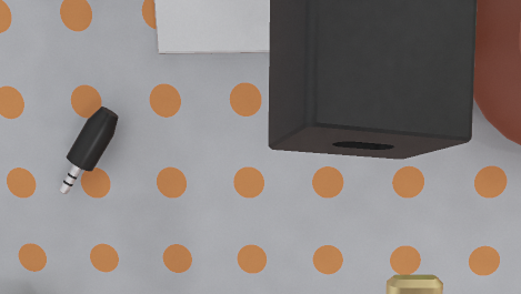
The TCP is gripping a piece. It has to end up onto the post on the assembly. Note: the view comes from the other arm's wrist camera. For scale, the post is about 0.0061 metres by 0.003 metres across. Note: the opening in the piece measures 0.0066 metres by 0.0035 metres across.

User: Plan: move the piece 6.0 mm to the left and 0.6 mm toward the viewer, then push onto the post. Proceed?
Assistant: No. That move goes the wrong way. Swing the piece's tail end 16° toward the viewer, pivoting on its leading end. Roll it 20° clockwise, as seen from its tail end. Move the piece 6.0 mm to the right and 0.6 mm toward the viewer. Then slide it straight on.

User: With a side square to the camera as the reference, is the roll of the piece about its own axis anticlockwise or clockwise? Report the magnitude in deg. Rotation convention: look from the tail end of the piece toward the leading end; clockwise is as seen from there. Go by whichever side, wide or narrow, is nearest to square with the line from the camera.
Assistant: 25° anticlockwise
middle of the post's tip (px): [415, 276]
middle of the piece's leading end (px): [363, 145]
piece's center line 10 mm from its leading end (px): [366, 44]
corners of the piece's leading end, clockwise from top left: [266, 149], [306, 125], [476, 141], [402, 160]
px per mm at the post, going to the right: 9.4
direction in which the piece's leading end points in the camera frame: [-0.02, 1.00, 0.07]
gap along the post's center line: 13.7 mm
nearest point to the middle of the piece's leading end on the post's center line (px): [424, 147]
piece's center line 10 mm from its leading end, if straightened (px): [367, 37]
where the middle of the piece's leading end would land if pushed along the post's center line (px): [359, 271]
